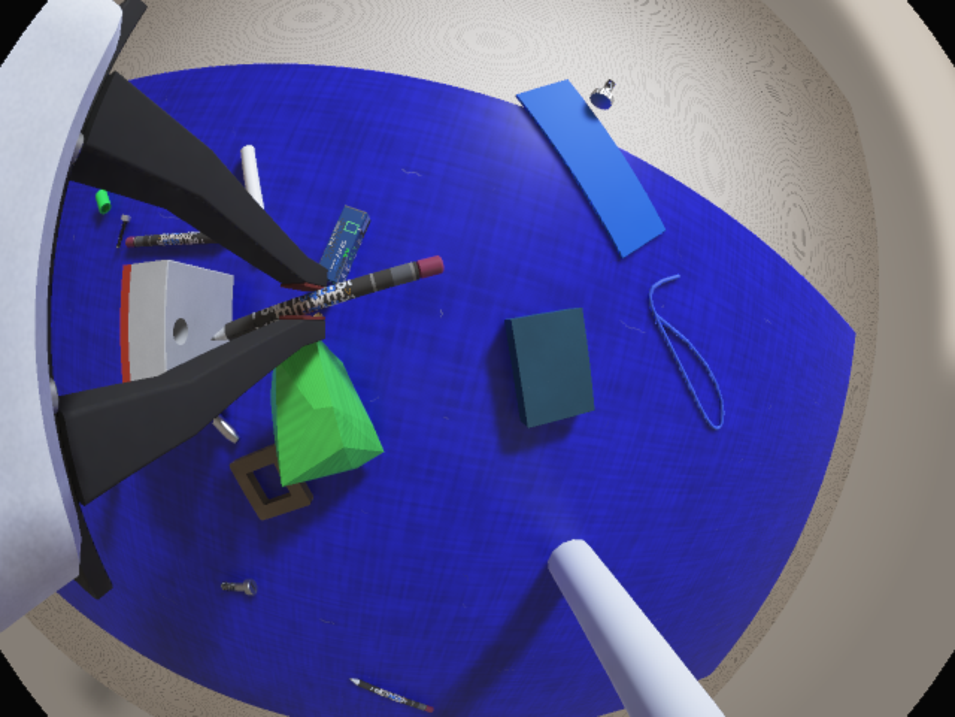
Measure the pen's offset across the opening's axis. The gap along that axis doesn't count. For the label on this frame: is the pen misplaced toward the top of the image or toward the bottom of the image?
Bottom
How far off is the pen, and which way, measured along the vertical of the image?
3.8 mm toward the bottom
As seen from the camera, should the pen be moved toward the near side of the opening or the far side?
far
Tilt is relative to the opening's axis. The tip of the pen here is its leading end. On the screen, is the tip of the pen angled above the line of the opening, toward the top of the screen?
No
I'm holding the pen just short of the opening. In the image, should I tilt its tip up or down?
Up
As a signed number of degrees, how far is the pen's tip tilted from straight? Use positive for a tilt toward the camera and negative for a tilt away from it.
+4°
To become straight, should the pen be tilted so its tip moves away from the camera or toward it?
It should be tilted so its tip moves away from the camera.
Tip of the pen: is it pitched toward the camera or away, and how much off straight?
Toward, 4°
